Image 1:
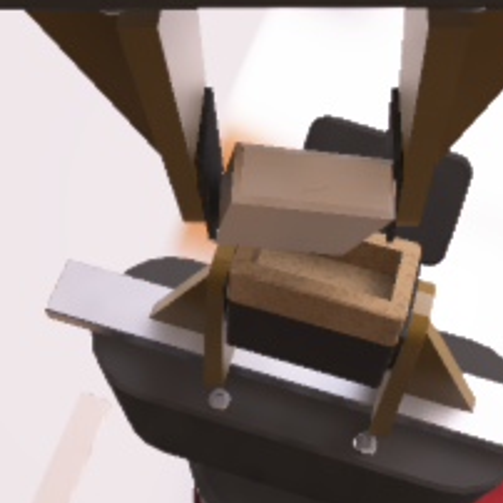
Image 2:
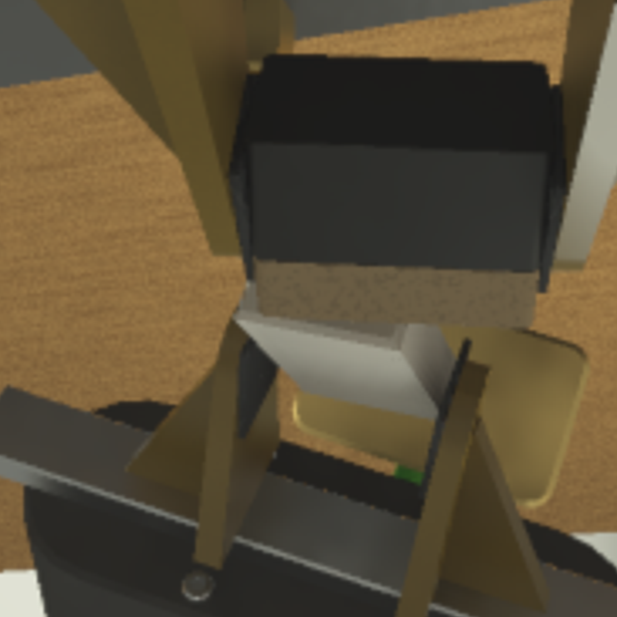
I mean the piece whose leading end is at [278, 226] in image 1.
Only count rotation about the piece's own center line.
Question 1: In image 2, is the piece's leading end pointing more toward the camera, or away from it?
Toward
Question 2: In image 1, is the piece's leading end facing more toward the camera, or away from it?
Away
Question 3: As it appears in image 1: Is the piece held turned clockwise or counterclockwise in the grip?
Clockwise
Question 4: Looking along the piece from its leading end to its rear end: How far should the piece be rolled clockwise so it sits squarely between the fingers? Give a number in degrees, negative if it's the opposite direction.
2.7
